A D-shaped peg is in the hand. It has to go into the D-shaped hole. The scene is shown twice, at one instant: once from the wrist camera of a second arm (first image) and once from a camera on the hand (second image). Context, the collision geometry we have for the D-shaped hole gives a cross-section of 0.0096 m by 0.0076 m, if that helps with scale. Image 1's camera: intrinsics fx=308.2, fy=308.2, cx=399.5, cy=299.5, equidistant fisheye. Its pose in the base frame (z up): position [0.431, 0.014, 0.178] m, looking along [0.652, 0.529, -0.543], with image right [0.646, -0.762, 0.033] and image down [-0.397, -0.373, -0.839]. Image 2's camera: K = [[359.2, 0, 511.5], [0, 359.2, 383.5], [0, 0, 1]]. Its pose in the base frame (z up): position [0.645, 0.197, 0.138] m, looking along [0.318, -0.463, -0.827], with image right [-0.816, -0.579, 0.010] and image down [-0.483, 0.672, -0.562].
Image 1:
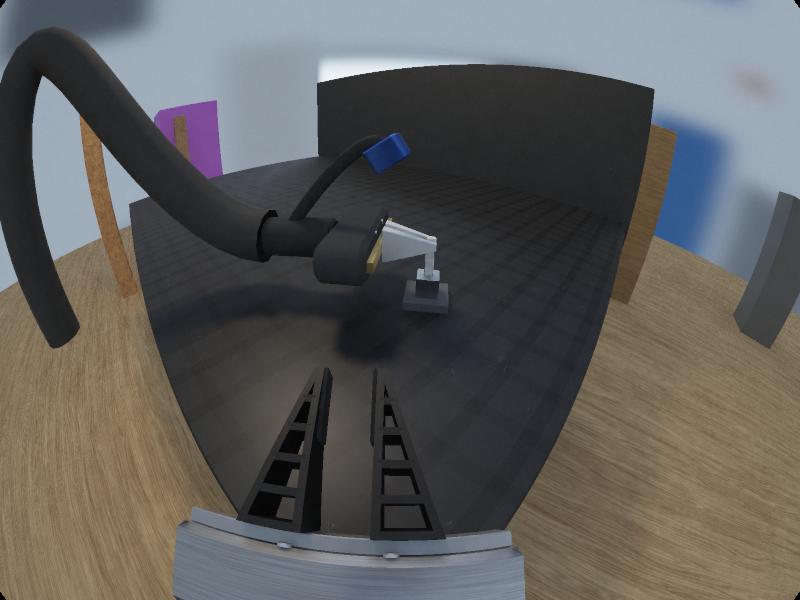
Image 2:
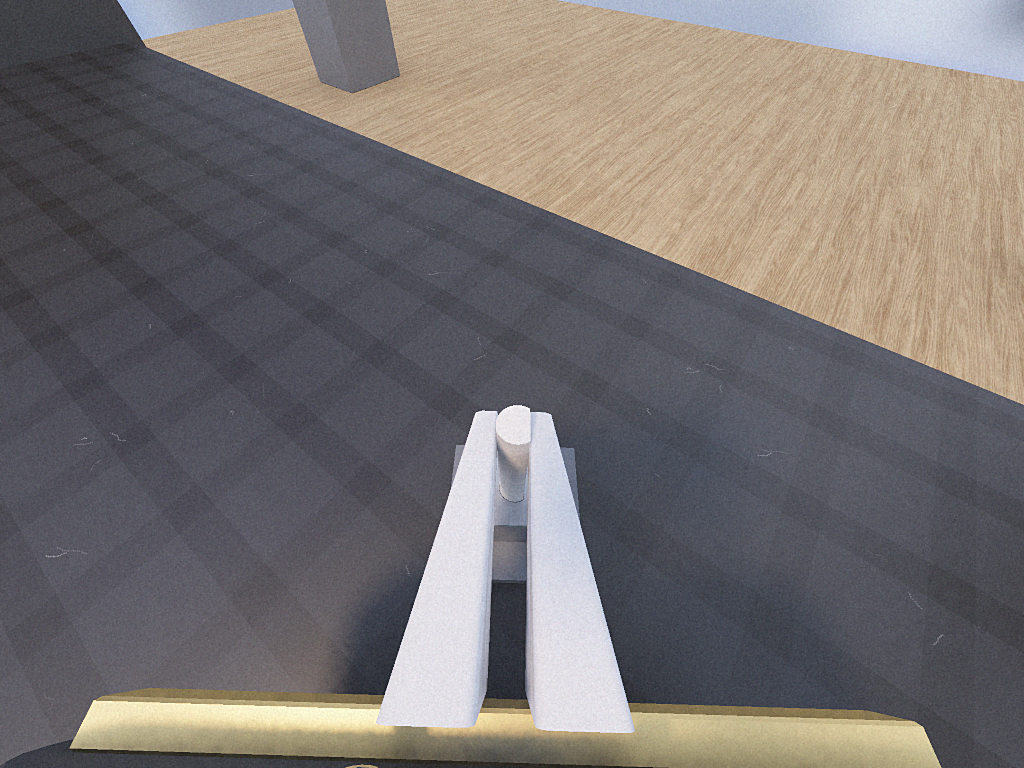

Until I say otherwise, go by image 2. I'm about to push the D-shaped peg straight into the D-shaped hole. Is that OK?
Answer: Yes. It's lined up and straight, so slide it straight in.
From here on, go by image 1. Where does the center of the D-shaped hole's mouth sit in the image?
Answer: (428, 274)
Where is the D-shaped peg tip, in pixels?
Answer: (428, 274)
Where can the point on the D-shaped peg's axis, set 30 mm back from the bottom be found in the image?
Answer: (430, 247)
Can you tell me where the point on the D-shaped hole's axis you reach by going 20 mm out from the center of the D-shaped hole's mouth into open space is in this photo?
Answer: (429, 256)
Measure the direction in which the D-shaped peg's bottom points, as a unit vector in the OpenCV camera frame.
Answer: [-0.04, 0.84, 0.54]
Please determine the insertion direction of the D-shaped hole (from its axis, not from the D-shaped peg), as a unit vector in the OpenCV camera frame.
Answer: [-0.03, 0.84, 0.54]
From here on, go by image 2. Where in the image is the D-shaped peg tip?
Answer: (514, 486)
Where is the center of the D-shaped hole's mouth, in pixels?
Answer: (514, 486)
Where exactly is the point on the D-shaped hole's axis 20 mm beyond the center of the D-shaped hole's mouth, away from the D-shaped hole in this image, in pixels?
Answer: (516, 461)
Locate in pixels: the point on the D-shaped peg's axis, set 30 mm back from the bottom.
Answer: (516, 444)
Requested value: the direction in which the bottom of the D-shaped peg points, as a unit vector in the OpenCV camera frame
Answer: [-0.01, 0.56, 0.83]
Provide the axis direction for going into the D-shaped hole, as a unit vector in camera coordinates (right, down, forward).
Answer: [-0.01, 0.56, 0.83]
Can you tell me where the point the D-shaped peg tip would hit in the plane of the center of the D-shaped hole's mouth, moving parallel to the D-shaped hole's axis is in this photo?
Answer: (514, 486)
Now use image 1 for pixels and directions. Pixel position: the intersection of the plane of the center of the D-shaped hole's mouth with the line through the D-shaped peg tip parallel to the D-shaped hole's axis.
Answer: (428, 274)
